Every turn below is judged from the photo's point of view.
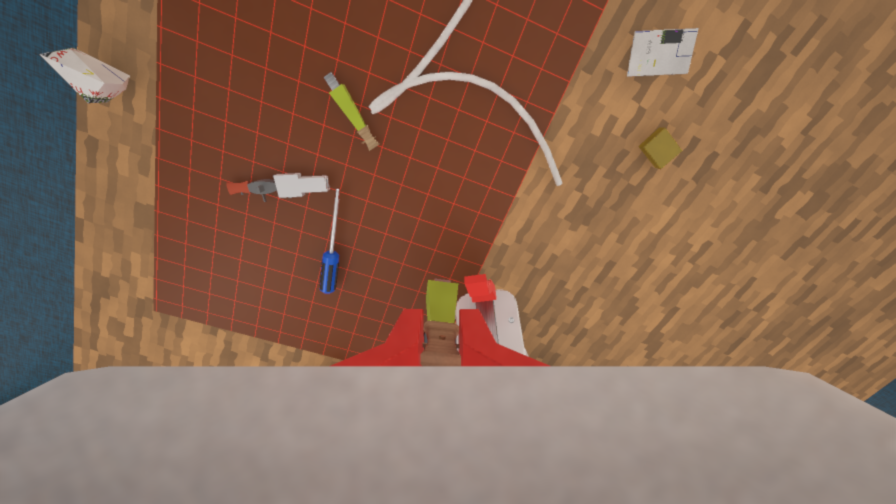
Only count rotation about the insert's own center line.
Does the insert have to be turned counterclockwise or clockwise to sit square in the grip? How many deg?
counterclockwise, 7°
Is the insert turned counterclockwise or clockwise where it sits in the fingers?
clockwise
